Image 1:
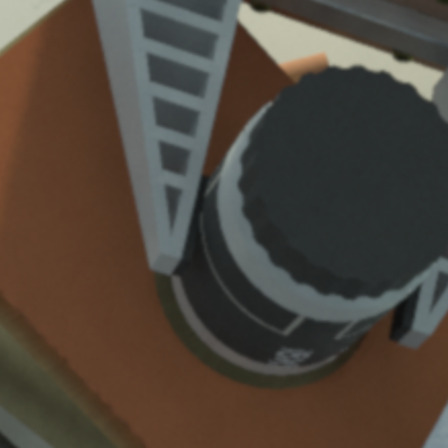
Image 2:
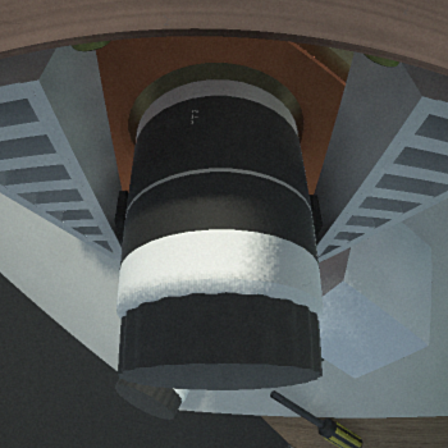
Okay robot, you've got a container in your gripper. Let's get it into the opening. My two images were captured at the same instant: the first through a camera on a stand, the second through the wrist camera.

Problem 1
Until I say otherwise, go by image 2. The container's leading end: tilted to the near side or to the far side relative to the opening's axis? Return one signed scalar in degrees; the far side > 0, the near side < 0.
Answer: 0
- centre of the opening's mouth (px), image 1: (269, 275)
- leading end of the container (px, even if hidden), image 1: (270, 276)
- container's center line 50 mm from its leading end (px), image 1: (335, 204)
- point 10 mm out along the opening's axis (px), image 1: (281, 261)
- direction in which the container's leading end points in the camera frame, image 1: [-0.38, 0.14, 0.92]
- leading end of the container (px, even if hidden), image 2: (217, 137)
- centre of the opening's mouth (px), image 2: (216, 136)
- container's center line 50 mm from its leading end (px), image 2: (219, 297)
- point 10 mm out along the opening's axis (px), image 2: (216, 161)
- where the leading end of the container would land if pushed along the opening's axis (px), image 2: (217, 136)
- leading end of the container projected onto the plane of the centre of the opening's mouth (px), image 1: (270, 276)
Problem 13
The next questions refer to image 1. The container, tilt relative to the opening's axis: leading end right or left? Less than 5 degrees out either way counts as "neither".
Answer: neither
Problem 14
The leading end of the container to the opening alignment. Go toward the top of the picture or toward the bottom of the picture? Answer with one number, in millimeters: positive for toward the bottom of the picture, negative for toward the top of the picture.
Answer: 0
